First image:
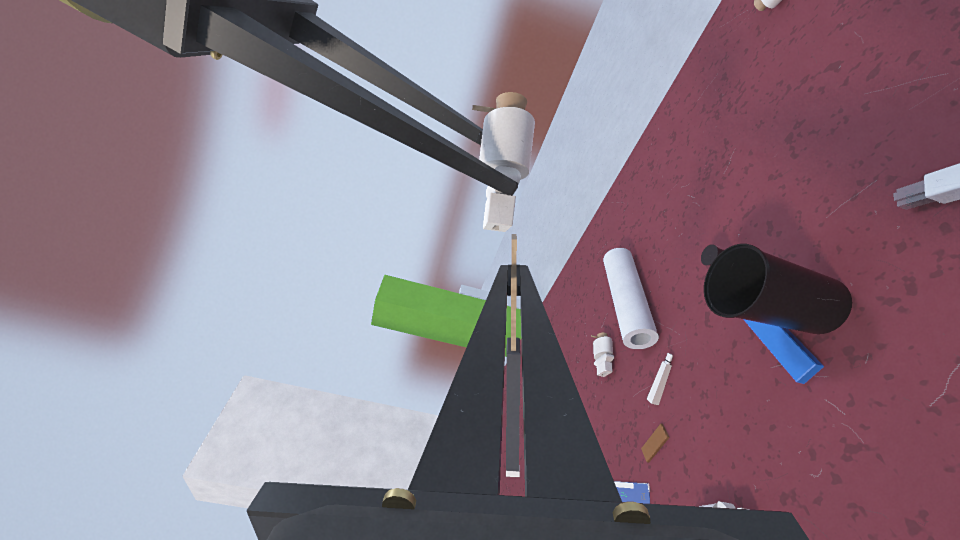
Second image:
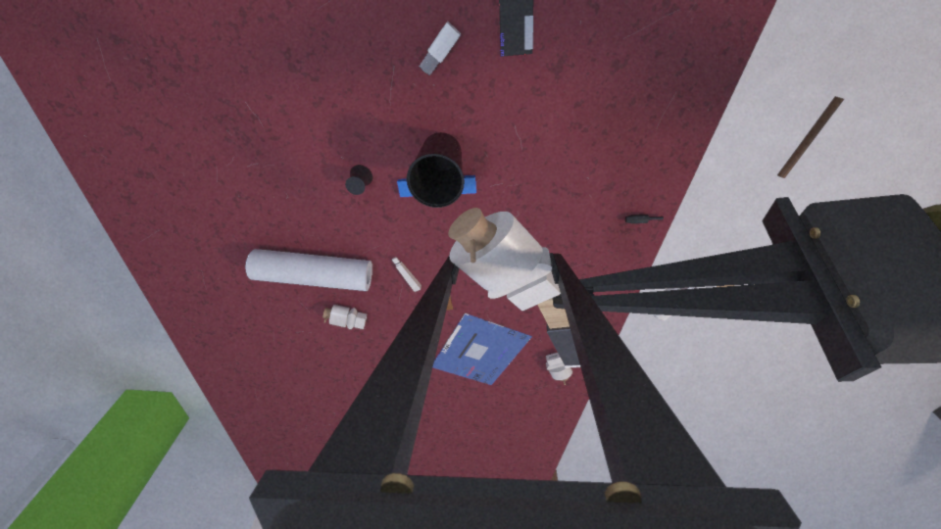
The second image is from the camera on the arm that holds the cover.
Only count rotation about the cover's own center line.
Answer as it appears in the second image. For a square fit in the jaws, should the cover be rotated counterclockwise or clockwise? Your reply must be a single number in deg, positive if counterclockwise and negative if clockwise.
-4
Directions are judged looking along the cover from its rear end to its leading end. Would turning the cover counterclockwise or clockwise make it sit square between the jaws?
Clockwise
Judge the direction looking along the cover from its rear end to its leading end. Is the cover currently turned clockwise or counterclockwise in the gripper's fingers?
Counterclockwise
